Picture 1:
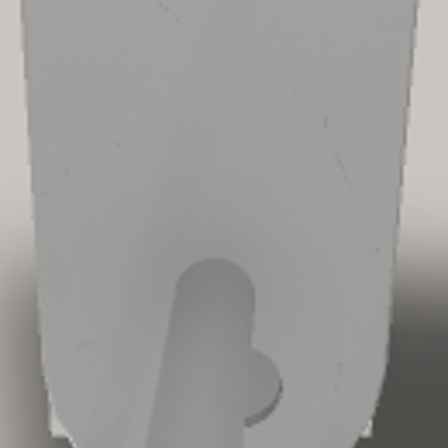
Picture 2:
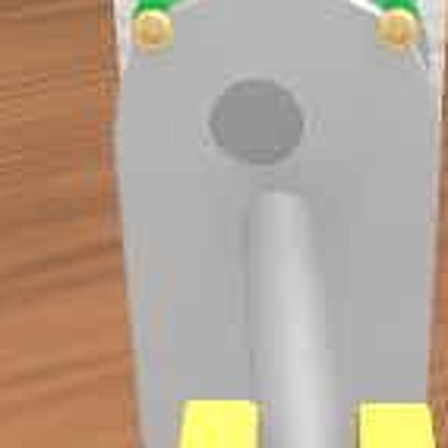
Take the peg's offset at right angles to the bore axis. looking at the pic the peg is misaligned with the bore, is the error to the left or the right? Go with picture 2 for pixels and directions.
to the right
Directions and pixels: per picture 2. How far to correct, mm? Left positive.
3.4 mm
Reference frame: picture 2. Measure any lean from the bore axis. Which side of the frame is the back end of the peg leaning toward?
Right
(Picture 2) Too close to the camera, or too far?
Too far.
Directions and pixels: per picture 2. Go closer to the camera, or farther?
Closer.
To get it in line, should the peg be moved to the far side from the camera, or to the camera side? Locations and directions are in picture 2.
To the camera side, 11.7 mm.
